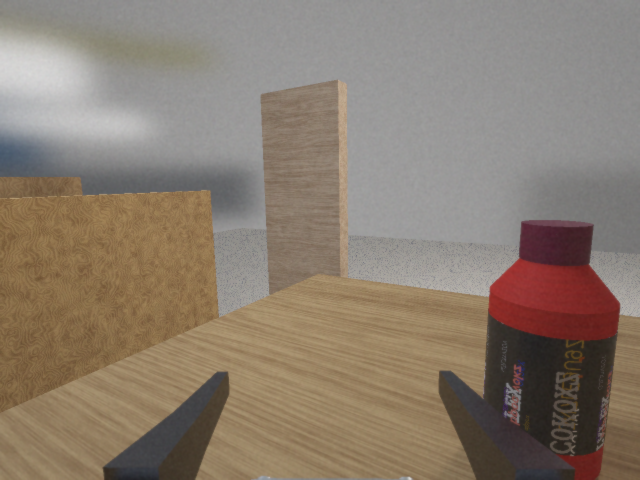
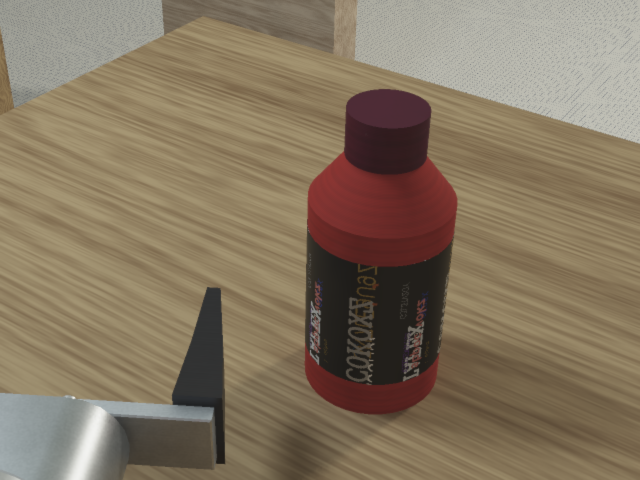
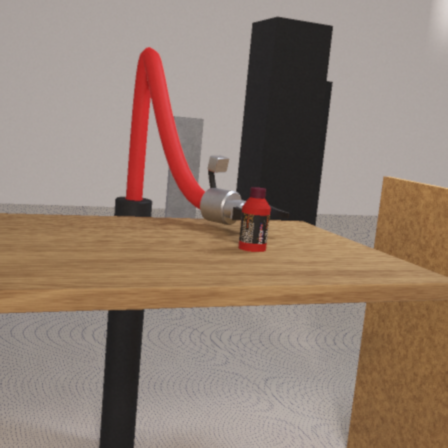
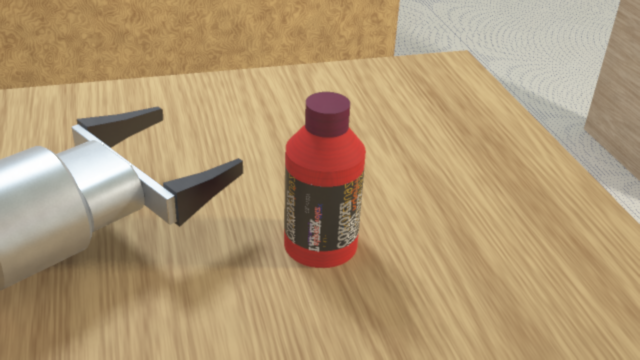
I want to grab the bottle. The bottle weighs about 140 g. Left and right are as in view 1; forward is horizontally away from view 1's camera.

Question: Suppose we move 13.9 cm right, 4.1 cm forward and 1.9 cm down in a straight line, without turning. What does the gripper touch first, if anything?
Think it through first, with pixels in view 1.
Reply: Path of the gripper's tip: (332, 381) to (581, 367)
Height above the table: 4.9 cm to 3.0 cm
After 3.4 cm, a finger hits the bottle at (514, 367).
Answer: The bottle
